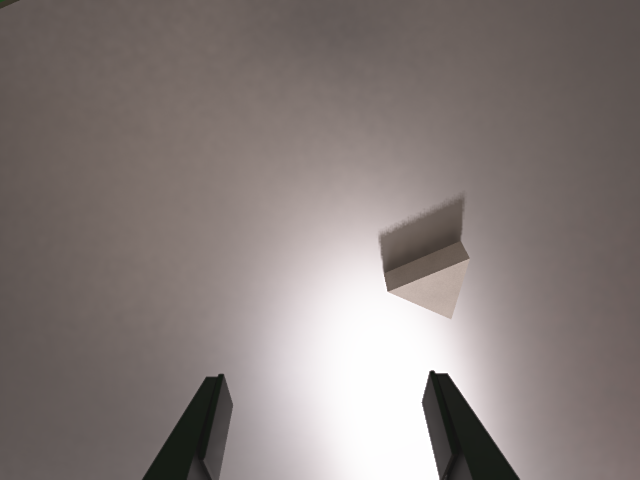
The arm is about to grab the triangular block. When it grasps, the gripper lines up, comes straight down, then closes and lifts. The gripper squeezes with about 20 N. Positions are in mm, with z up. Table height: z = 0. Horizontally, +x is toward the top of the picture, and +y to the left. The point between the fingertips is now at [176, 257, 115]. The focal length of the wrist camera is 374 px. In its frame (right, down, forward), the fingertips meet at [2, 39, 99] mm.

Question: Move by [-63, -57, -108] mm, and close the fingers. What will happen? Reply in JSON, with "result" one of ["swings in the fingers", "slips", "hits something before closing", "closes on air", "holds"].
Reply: {"result": "holds"}

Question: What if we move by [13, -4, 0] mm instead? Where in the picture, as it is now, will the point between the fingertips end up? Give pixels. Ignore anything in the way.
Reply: [341, 357]

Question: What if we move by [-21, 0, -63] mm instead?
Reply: [323, 281]
